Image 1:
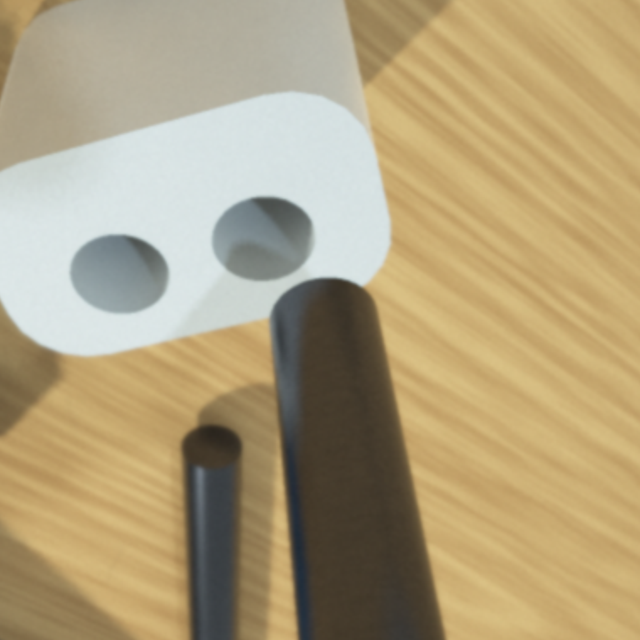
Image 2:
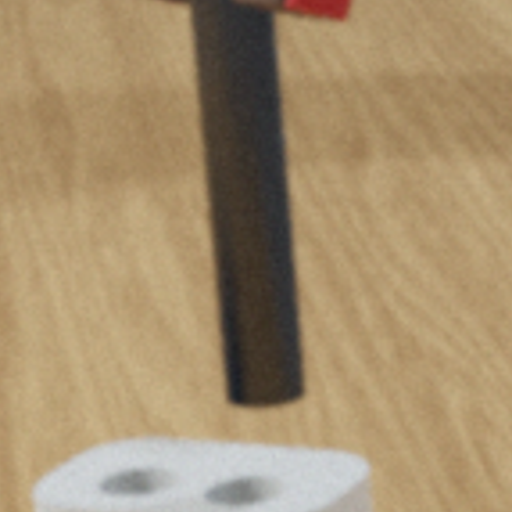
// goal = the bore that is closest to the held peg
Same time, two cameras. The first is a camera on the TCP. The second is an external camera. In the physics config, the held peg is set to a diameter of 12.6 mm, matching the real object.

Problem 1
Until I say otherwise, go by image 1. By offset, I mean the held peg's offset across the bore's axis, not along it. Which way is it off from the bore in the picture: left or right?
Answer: Right
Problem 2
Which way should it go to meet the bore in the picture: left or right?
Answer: Left
